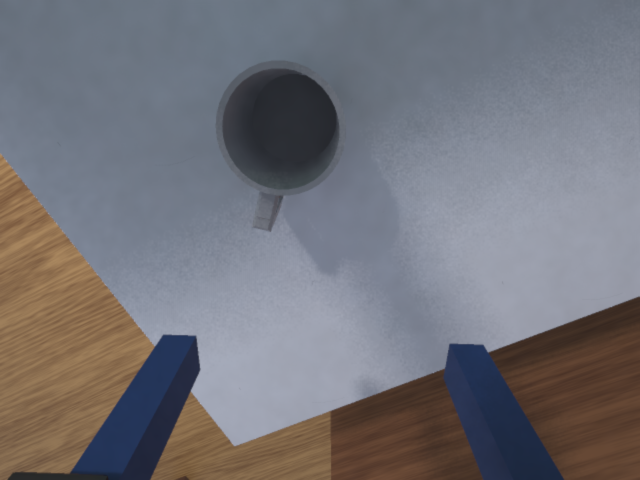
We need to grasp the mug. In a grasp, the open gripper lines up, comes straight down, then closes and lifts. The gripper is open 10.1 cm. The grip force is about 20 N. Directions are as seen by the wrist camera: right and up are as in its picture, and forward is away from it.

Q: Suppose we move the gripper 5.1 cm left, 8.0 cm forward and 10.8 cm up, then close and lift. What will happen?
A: A finger hits the mug on the way in.

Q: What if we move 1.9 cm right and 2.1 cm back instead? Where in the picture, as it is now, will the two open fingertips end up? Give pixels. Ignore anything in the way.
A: (232, 369) and (518, 378)

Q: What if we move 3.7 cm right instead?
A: (289, 352) and (537, 360)
